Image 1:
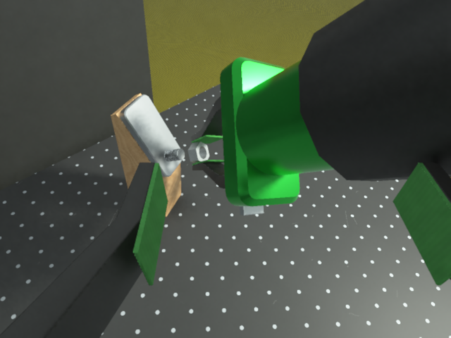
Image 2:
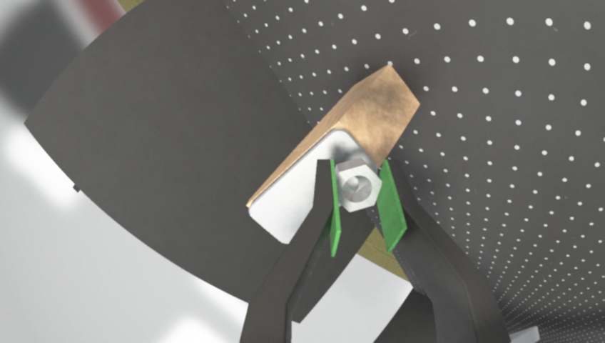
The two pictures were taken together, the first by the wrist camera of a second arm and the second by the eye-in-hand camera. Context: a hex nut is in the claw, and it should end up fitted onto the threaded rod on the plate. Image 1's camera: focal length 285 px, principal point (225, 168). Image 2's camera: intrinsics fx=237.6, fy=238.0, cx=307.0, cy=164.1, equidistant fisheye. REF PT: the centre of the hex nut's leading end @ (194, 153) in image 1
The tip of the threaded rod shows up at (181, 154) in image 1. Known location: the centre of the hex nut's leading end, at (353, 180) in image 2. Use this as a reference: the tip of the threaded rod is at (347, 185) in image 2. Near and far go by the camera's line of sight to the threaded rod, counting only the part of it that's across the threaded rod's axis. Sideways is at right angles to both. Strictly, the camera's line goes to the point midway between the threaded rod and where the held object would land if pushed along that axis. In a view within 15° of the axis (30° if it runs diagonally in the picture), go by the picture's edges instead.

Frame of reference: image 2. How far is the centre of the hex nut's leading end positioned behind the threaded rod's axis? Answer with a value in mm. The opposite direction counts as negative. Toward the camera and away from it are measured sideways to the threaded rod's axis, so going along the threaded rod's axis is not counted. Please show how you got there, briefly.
Image 2: leading end at (353, 180), threaded rod at (347, 185)
Image 1: leading end at (194, 153), threaded rod at (181, 154)
Let g be the gap along the axis, d the offset away from image 2's camera, and s the offset to the right in image 2
s ≈ 3.4 mm
In image 2 it looks -1.2 mm out along the axis: 0.43 g + 0.9 d - 0.03 s = -1.2
In image 1 it looks 13.3 mm out along the axis: 0.76 g - 0.63 d + 0.16 s = 13.3
Solving: g = 11.3 mm, d = -6.6 mm
Answer: -6.6

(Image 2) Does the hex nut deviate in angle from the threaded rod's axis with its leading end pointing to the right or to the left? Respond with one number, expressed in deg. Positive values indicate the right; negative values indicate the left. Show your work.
Leading end at (353, 180)
10 mm back along its center line: (357, 189)
If it were straight, that would be at (357, 189)
The difference has a component of 0.0 px to the left
At about 2.4 px/mm, that's 0.0 / 2.4 = 0.0 mm
Its rear end leans asin(0.0 / 10) = 0° that way
Answer: 0

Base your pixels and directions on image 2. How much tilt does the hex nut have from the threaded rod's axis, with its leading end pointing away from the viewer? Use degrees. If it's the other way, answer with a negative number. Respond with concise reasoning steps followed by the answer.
Leading end at (353, 180)
10 mm back along its center line: (357, 189)
If it were straight, that would be at (357, 189)
The difference has a component of 0.0 px toward the viewer
At about 2.13 px/mm, that's 0.0 / 2.13 = 0.0 mm
Its rear end leans asin(0.0 / 10) = 0° that way
Answer: 0

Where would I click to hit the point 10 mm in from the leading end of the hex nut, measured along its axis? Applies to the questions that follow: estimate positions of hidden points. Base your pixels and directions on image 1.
(202, 152)

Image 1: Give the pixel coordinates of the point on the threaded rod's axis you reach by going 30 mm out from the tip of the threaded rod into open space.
(205, 150)

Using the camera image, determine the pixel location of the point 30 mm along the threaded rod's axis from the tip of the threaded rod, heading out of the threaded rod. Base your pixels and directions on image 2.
(359, 215)

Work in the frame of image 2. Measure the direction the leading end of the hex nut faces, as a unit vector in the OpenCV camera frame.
[0.00, -0.32, 0.95]

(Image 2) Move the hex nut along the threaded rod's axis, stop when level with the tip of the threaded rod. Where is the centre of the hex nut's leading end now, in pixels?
(349, 171)

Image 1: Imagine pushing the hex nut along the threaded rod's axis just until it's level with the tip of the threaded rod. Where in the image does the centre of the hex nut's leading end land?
(186, 155)
